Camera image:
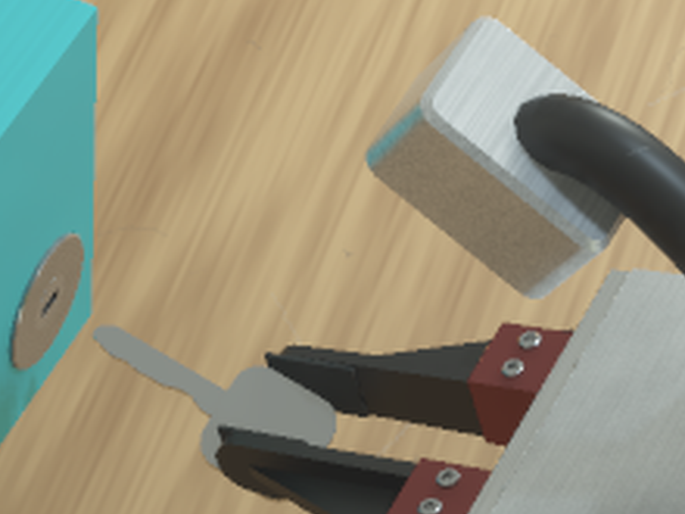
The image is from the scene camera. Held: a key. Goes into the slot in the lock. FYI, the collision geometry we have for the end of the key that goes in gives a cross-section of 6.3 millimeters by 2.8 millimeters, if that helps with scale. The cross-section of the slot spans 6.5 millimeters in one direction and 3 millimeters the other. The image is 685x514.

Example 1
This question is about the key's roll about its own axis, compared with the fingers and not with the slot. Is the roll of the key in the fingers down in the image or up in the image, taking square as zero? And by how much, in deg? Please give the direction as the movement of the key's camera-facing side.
Can't tell exactly from this view: somewhere between 12° down and 60° down. I'd look again from closer, or from another side.
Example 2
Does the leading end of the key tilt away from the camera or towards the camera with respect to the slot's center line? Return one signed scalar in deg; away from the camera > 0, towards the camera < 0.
-7
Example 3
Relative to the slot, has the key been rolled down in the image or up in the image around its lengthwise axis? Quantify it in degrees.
Can't tell exactly from this view: probably between 16° down and 64° down. A closer look or another angle would help.
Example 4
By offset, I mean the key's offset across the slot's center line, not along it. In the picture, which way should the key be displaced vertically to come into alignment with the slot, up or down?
Up
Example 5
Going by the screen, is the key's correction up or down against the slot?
The correction is up on the screen.
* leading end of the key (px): (94,331)
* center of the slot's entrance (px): (49,303)
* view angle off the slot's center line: 72°
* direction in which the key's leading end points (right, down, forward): [-0.84, -0.51, 0.18]
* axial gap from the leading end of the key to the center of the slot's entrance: 11 mm
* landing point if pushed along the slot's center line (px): (49,312)
